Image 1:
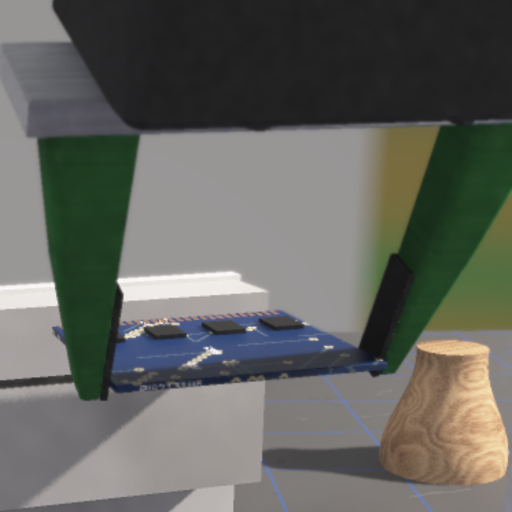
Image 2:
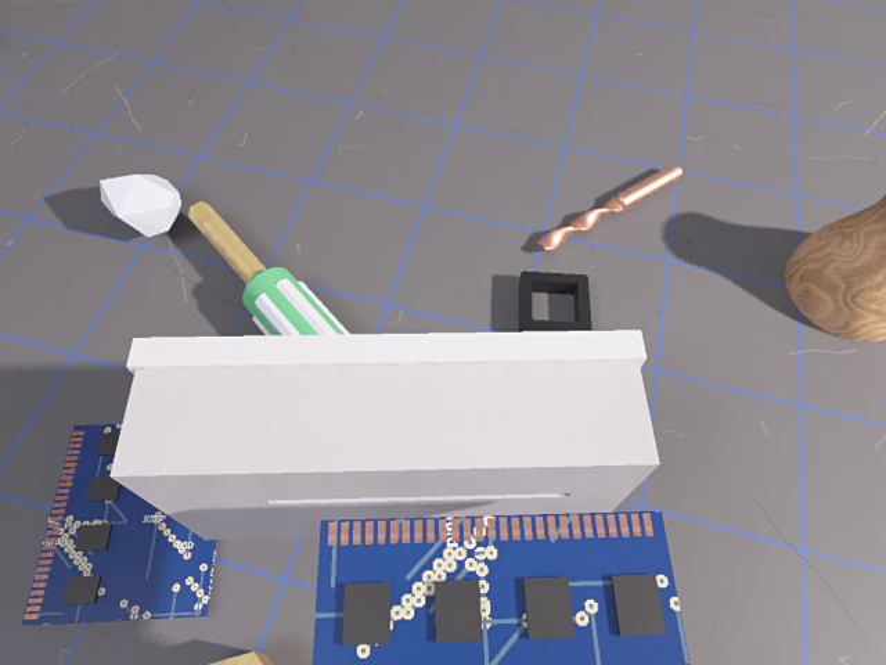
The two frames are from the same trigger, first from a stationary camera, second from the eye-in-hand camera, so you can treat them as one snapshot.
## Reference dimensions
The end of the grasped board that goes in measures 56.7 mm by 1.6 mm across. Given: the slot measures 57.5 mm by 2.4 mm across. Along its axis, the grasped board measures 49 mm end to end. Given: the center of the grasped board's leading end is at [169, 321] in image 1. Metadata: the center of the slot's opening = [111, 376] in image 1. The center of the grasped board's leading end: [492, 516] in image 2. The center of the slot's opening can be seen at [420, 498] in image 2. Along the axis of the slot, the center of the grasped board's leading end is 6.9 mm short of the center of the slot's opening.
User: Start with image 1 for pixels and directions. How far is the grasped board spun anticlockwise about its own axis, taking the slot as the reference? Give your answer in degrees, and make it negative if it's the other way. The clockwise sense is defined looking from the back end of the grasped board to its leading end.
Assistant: 0
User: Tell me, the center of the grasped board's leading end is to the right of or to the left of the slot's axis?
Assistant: Right
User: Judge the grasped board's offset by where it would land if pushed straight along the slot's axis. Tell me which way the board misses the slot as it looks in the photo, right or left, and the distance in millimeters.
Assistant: Right, 12 millimeters
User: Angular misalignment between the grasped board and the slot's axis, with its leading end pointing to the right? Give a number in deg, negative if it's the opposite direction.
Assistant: 0
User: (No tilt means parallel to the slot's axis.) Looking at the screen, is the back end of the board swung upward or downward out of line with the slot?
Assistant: downward
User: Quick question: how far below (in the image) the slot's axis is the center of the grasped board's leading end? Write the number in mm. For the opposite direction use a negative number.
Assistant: -14
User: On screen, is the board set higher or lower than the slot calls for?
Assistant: higher
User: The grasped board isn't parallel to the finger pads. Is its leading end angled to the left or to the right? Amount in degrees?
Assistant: 0°
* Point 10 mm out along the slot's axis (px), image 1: [124, 385]
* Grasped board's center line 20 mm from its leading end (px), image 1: [201, 341]
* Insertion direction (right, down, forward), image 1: [-0.25, -0.29, 0.92]
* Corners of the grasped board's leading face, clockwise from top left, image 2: [325, 520], [656, 510], [653, 512], [327, 521]
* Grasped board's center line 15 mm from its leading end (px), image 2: [498, 614]
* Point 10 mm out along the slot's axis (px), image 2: [421, 553]
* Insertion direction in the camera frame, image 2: [-0.03, -0.87, 0.50]
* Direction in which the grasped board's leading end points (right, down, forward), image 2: [-0.03, -0.89, 0.46]
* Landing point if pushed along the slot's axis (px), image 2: [489, 475]
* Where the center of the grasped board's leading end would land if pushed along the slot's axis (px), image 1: [159, 315]
